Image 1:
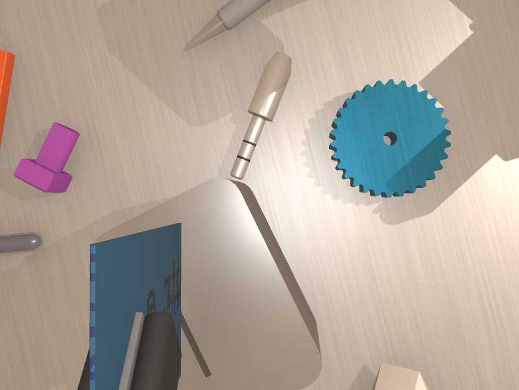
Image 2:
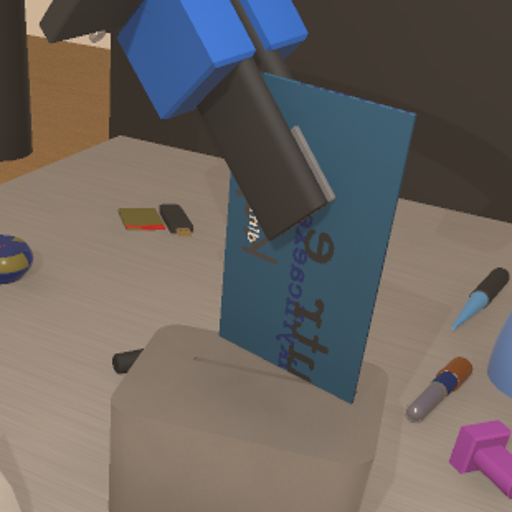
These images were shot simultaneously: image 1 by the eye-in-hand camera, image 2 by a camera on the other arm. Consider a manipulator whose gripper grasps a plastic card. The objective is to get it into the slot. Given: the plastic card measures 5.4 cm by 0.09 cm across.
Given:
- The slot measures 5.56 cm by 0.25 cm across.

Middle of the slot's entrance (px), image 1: [175, 307]
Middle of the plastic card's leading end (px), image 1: [179, 298]
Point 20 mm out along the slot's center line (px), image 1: [159, 322]
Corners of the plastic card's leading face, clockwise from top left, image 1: [178, 226], [181, 226], [181, 371], [178, 371]
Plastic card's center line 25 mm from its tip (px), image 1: [165, 316]
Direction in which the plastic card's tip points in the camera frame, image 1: [0.00, 0.02, 1.00]
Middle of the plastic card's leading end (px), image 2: [282, 368]
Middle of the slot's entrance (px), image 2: [273, 375]
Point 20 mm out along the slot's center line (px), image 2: [283, 321]
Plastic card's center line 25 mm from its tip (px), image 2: [291, 300]
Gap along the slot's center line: 6.1 mm
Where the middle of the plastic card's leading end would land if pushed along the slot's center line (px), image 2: [279, 384]
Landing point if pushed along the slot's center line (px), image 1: [184, 295]

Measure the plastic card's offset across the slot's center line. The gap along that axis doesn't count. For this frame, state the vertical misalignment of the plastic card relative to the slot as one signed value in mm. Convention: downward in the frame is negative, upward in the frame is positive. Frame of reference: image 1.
+4.8 mm

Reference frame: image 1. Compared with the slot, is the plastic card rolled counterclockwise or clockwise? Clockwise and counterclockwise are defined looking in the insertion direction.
Clockwise

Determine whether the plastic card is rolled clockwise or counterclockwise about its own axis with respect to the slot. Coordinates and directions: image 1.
Clockwise

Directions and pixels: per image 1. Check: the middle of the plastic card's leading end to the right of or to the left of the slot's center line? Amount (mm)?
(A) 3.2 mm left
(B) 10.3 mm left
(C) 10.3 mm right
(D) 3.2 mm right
D

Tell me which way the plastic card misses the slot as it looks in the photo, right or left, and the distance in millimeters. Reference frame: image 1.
Right, 3.2 millimeters

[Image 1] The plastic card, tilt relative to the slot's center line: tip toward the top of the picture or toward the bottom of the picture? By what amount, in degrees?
1 degree down

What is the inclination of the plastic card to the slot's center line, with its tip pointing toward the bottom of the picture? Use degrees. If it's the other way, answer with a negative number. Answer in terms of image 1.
+1

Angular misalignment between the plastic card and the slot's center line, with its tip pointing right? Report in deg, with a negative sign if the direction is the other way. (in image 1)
-5

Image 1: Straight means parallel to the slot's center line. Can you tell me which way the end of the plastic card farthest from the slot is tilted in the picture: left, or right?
Right

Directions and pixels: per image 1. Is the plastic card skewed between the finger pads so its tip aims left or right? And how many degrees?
0 degrees
